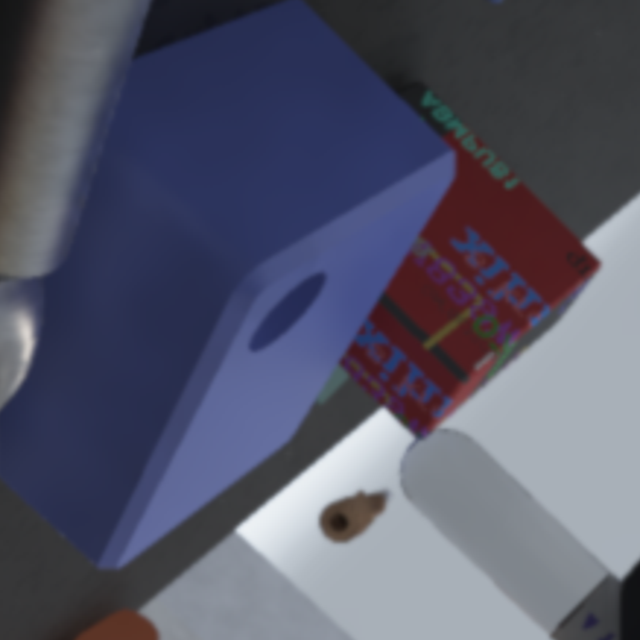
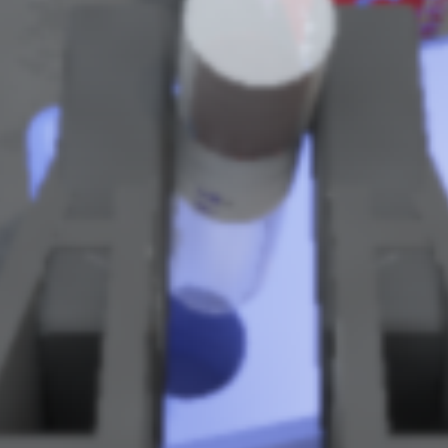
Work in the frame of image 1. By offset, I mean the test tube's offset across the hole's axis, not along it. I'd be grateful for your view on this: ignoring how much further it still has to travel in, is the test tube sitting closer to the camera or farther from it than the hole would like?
farther
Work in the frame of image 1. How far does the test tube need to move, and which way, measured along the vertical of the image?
1 mm toward the top
